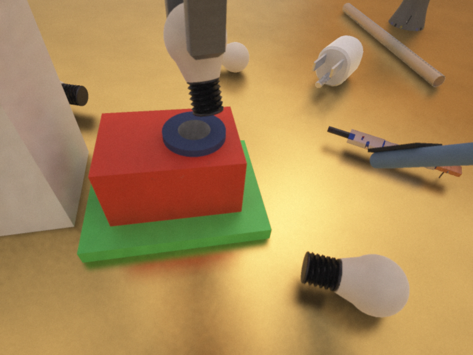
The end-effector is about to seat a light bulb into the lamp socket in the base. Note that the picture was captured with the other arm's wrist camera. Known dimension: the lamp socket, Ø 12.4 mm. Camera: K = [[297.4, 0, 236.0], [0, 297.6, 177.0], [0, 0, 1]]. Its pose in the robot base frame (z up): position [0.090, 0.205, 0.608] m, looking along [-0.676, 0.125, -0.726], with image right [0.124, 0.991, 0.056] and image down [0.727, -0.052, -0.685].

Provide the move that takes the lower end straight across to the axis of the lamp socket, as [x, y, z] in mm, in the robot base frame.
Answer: [0.7, -5.5, 0.0]

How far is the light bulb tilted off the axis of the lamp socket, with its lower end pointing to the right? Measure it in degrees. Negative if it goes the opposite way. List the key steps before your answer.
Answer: Lower end at (208, 112)
10 mm back along its center line: (203, 84)
If it were straight, that would be at (208, 87)
The difference has a component of 4.0 px to the left
At about 2.87 px/mm, that's 4.0 / 2.87 = 1.4 mm
Its rear end leans asin(1.4 / 10) = 8° that way, so its lower end points to the right
Answer: 8

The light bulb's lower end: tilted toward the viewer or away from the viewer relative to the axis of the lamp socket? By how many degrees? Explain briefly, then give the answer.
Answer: If it were straight, the light bulb would be seen about 56° from end-on
It's seen about 76° from end-on
Its rear end leans 76 - 56 = 20° away from the viewer, so its lower end points toward the viewer
Answer: Toward, 20°

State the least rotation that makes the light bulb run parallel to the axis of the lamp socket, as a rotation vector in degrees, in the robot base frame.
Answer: [-8, 20, 0]

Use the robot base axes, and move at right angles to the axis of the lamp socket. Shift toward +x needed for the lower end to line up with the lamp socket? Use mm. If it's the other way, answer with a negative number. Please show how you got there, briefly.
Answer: Move to the right ≈ -5.5 mm, along [0.02, 1.00, 0.00]
Move away from the viewer ≈ -0.8 mm, along [-1.00, 0.02, 0.00]
x: -5.5 × 0.02 + -0.8 × -1.0 = 0.7 mm
Answer: 0.7

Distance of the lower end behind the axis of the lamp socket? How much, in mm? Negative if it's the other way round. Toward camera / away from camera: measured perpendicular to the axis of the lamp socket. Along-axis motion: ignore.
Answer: 0.8

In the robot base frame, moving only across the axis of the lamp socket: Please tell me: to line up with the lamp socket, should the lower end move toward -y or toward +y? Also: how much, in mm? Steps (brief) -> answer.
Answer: Move to the right ≈ -5.5 mm, along [0.02, 1.00, 0.00]
Move away from the viewer ≈ -0.8 mm, along [-1.00, 0.02, 0.00]
y: -5.5 × 1.0 + -0.8 × 0.02 = -5.5 mm
Answer: -y, 5.5 mm

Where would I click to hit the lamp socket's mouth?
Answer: (194, 129)

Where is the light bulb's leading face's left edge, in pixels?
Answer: (192, 114)

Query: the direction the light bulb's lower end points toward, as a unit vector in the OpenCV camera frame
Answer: [0.12, 0.88, 0.46]

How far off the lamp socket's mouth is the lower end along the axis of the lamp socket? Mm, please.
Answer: 7.2 mm

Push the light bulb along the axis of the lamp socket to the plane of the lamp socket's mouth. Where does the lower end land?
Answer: (208, 127)

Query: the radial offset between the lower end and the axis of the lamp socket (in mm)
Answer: 5.6 mm
